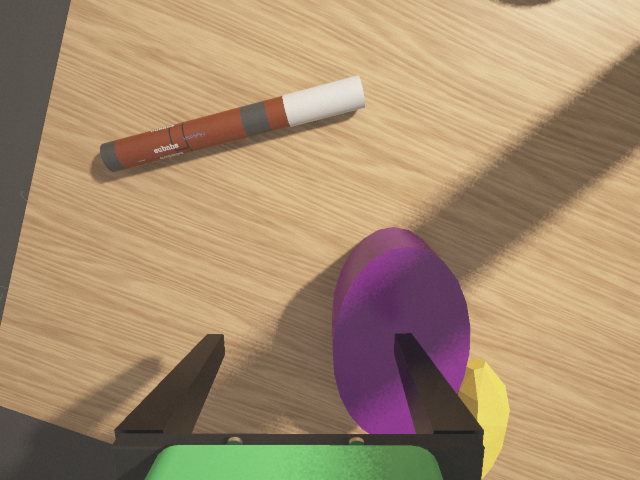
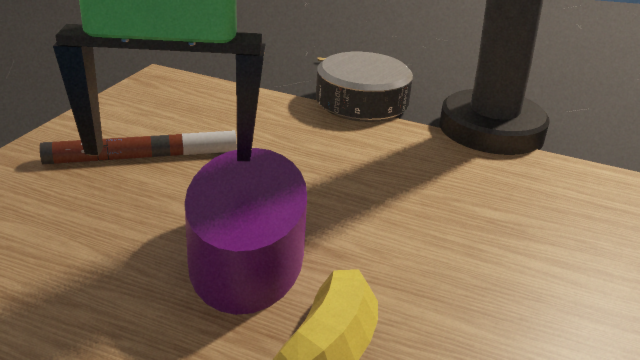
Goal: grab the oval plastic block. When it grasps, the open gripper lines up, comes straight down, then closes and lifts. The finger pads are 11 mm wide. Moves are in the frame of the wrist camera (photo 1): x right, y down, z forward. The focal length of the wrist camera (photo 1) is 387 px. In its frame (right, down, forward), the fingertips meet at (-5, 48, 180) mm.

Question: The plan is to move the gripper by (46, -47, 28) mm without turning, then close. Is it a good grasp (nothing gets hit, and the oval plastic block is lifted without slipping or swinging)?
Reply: No.

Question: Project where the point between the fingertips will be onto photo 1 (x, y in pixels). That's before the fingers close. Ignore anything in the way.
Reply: (396, 242)

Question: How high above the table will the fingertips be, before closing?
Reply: 19 mm
